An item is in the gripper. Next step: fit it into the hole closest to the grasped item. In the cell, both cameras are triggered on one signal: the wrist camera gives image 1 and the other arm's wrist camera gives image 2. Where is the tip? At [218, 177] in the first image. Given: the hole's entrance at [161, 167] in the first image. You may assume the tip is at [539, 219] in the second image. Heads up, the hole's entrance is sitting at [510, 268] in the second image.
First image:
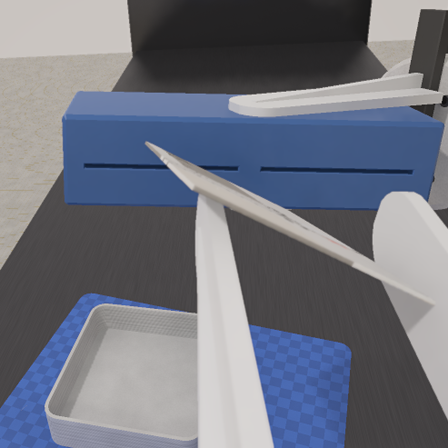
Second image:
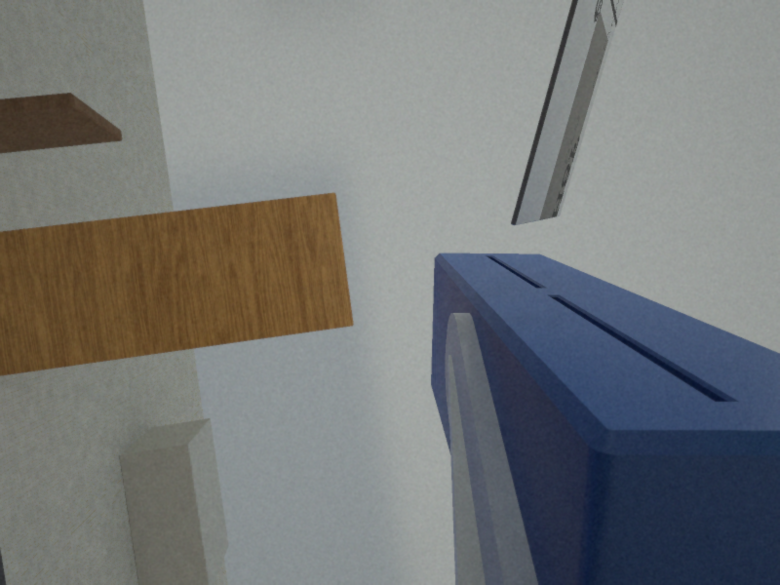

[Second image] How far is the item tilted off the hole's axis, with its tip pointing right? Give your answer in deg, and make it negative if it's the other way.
-12
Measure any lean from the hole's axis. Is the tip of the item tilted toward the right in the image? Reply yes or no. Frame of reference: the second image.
no
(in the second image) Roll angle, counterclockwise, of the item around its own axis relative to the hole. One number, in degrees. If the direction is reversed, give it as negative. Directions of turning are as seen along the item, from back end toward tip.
-26
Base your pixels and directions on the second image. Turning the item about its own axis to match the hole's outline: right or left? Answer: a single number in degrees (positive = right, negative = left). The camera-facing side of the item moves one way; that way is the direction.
26
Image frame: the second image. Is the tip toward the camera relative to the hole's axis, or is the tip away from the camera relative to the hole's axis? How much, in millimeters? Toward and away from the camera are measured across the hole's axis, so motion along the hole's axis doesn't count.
Toward, 17 mm
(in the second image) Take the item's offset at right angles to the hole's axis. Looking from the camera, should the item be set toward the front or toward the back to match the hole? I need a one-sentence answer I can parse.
It should be set toward the back.
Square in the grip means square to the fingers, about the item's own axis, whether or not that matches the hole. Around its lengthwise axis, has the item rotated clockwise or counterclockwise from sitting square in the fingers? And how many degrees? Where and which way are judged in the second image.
Clockwise, 25 degrees
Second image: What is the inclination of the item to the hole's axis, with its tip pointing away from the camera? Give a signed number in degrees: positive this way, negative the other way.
2
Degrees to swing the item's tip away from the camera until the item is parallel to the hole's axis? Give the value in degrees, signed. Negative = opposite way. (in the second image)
-2
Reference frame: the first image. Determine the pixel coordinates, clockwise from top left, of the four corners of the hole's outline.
[86, 164], [236, 167], [236, 171], [86, 168]
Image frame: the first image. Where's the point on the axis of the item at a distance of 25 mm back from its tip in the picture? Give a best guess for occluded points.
[237, 191]
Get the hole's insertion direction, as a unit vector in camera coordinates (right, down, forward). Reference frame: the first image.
[-0.01, -0.35, 0.94]
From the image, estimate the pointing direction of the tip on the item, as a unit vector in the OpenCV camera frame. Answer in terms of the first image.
[-0.10, -0.15, 0.98]
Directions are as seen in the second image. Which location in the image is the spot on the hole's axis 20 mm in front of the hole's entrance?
[514, 187]
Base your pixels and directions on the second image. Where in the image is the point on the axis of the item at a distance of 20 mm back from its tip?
[567, 125]
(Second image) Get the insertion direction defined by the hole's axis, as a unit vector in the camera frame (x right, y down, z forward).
[-0.01, 0.98, 0.18]
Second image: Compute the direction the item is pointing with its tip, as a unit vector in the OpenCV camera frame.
[-0.21, 0.94, 0.26]
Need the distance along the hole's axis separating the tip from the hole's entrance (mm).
13 mm
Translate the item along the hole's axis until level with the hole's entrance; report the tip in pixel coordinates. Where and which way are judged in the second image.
[536, 280]
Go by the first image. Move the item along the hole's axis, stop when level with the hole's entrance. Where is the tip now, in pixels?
[213, 164]
